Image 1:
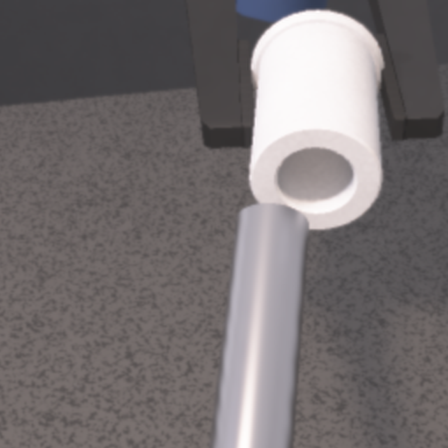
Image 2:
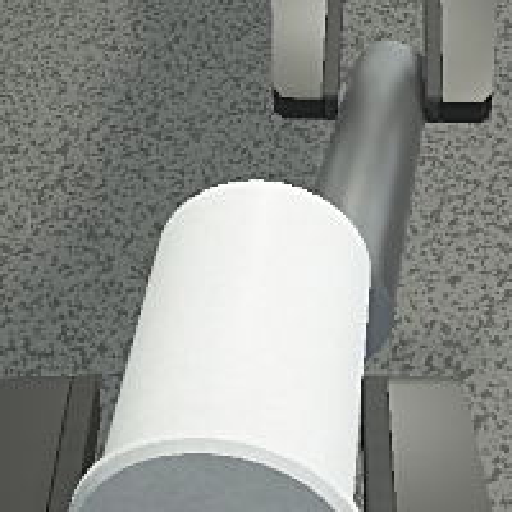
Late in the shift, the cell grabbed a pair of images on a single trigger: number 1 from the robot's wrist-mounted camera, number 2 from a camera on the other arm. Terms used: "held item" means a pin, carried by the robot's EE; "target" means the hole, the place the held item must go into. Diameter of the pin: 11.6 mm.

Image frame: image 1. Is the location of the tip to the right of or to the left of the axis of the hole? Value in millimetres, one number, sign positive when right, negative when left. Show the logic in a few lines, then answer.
Tip at (272, 224), hole at (315, 181)
Gap along the axis ≈ 1.8 mm
Pushed straight in, it lands at (273, 217)
Its miss has a component of 41.2 px left
Scale that way ≈ 6.43 px/mm
Offset = 41.2 / 6.43 = 6.4 mm
Final answer: -6.4
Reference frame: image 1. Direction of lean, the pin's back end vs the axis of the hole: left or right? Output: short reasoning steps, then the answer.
Tip at (272, 224)
30 mm back along its center line: (255, 399)
If it were straight, that would be at (263, 366)
The difference has a component of 7.8 px left
At about 7.24 px/mm, that's 7.8 / 7.24 = 1.1 mm
Its back end leans asin(1.1 / 30) = 2° that way, so its tip points right
Final answer: left
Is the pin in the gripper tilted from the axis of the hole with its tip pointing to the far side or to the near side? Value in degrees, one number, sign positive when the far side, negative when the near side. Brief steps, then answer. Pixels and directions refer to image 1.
Tip at (272, 224)
30 mm back along its center line: (255, 399)
If it were straight, that would be at (263, 366)
The difference has a component of 39.6 px to the far side
At about 4.77 px/mm, that's 39.6 / 4.77 = 8.3 mm
Its back end leans asin(8.3 / 30) = 16° that way, so its tip points to the near side
Final answer: -16
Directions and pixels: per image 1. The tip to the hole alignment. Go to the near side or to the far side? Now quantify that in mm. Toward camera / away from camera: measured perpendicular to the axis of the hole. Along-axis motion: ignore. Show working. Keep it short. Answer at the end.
Image 1: tip at (272, 224), hole at (315, 181)
Image 2: tip at (334, 312), hole at (263, 263)
Let g be the gap along the axis, d the offset away from image 1's camera, and s the offset to the right in image 1
s ≈ -6.4 mm
In image 1 it looks 6.9 mm out along the axis: 0.61 g + 0.79 d + 0.03 s = 6.9
In image 2 it looks -3.5 mm out along the axis: 0.67 g - 0.73 d - 0.13 s = -3.5
Solving: g = 1.8 mm, d = 7.6 mm
Final answer: near side, 7.6 mm
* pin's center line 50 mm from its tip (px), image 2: (378, 132)
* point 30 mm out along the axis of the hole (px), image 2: (294, 82)
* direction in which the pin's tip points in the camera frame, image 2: [-0.13, 0.20, -0.97]
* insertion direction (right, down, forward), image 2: [-0.09, 0.46, -0.88]
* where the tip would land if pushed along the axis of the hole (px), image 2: (333, 325)
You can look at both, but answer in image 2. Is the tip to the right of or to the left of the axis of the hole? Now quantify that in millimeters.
right, 7.4 mm
